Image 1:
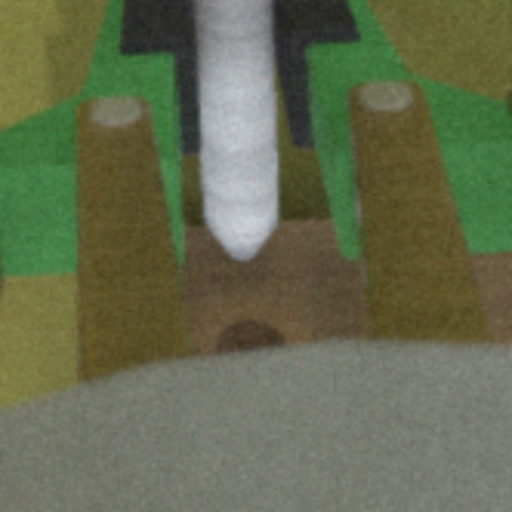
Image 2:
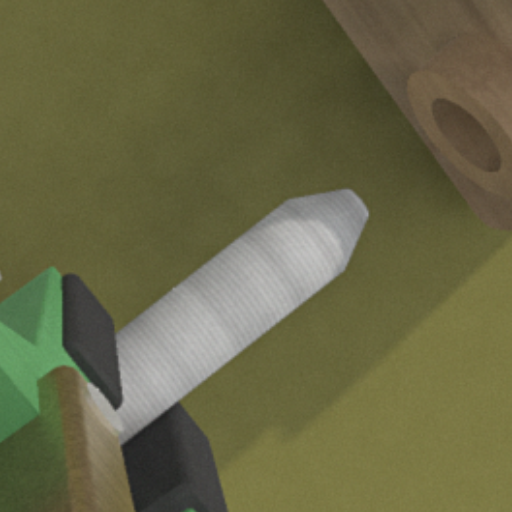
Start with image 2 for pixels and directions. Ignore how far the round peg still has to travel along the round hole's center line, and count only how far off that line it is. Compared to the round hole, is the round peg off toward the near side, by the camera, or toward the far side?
Toward the far side, 6.0 mm.

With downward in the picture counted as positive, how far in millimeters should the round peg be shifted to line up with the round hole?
+2.0 mm

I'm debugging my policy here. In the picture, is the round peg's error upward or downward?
Upward

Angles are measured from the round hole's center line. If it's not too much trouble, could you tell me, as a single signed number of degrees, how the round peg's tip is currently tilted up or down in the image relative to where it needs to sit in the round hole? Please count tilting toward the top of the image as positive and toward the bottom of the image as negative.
-2°

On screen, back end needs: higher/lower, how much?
Lower, 2°

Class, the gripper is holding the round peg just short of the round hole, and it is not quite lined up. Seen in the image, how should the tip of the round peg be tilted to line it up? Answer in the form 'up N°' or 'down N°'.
up 2°

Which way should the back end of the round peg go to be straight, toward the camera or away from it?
Toward the camera, by 3°.

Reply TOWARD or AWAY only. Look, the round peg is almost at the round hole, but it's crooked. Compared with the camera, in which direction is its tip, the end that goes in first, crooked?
TOWARD
